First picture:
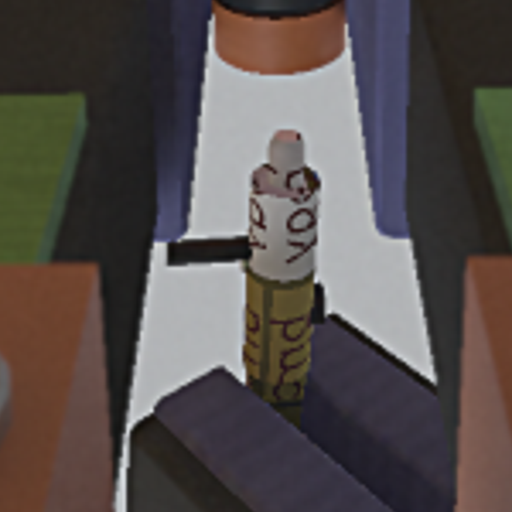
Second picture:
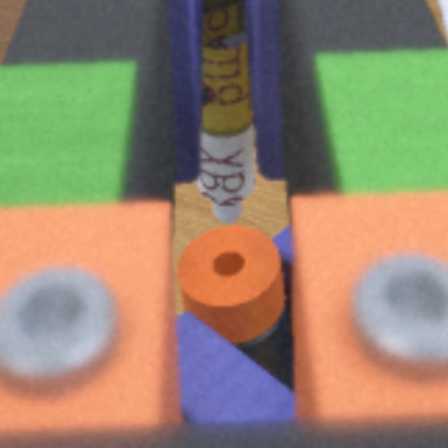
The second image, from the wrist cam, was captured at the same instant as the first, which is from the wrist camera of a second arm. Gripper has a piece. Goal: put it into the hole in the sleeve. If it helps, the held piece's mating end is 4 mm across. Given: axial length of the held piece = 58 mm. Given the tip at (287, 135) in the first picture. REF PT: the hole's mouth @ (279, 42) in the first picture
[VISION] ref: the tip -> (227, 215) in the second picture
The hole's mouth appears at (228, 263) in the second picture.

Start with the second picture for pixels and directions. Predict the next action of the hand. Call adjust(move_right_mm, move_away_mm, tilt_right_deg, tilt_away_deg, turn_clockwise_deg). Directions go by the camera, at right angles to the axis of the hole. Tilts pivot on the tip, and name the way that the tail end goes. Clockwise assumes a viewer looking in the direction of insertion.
adjust(-0.9, 2.3, -5, 1, 0)
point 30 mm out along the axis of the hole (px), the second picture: (199, 76)
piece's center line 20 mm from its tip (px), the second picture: (223, 85)
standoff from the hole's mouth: 9.8 mm
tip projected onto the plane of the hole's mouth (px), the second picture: (237, 275)
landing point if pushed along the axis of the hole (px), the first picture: (286, 53)

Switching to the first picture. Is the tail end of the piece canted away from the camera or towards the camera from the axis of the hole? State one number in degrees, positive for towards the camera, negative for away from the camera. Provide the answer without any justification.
4

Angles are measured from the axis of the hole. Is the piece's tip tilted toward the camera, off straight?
No.
